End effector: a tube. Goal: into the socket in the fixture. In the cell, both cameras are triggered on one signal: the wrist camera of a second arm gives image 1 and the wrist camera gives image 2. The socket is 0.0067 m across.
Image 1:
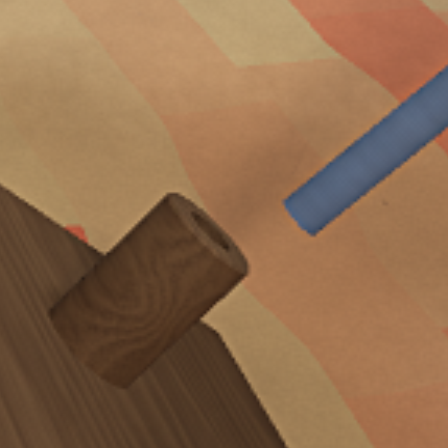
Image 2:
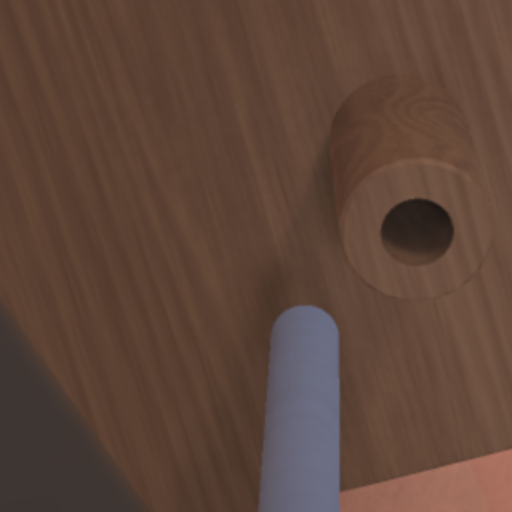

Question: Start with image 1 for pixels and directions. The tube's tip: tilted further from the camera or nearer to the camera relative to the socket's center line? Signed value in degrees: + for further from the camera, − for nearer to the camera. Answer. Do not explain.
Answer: 2
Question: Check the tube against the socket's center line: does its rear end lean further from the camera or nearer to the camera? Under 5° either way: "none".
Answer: none
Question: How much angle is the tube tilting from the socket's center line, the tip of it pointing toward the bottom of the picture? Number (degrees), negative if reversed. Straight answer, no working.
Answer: -4
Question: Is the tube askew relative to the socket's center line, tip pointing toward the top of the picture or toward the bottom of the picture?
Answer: Up
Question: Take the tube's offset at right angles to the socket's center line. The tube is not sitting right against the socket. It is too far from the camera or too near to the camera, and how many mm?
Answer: Too far from the camera, by 11 mm.
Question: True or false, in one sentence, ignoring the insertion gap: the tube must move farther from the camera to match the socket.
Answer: False, it must not move farther from the camera.
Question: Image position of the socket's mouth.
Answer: (210, 231)
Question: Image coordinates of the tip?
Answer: (298, 218)
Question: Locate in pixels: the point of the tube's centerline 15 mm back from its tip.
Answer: (390, 142)
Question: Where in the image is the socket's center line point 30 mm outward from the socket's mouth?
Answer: (389, 60)
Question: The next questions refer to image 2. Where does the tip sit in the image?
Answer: (304, 337)
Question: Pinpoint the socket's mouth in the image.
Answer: (417, 232)
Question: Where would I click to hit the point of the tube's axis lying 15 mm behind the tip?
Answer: (302, 414)
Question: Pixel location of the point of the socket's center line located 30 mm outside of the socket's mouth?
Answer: (449, 399)
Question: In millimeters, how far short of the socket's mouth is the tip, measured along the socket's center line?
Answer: 7 mm
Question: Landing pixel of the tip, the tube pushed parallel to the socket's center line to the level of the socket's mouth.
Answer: (302, 299)
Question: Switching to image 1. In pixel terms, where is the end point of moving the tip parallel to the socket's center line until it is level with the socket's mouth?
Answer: (257, 256)
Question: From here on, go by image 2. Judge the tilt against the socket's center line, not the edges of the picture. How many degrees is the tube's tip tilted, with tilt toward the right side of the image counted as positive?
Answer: 2°
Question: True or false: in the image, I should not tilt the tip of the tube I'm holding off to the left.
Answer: False
